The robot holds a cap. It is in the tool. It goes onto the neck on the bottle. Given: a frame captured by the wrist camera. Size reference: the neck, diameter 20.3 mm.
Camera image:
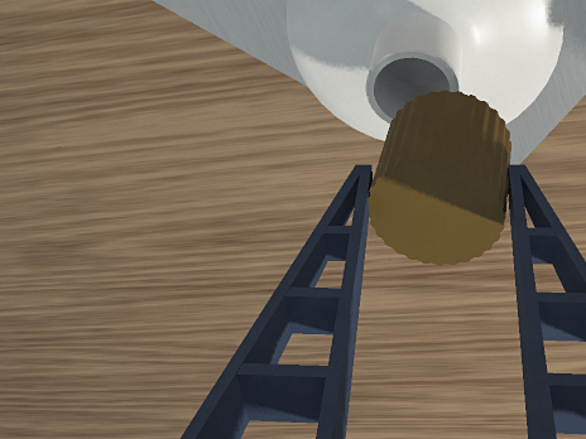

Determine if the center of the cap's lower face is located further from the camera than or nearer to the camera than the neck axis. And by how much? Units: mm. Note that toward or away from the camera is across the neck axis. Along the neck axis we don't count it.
5 mm further

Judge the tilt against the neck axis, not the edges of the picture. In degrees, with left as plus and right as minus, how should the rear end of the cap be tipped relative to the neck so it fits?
-3.5°

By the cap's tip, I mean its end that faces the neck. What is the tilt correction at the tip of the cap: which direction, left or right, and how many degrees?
Left, 3.5°

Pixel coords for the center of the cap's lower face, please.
(448, 143)

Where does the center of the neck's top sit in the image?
(411, 91)

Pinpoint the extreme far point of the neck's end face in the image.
(408, 129)

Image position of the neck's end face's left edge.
(367, 87)

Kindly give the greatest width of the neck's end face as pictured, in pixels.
90

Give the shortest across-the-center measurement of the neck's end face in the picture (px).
77

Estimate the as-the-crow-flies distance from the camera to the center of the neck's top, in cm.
16.6 cm

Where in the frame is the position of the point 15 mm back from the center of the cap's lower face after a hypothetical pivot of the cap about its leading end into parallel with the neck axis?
(444, 188)

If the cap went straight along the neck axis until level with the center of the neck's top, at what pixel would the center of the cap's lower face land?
(450, 117)
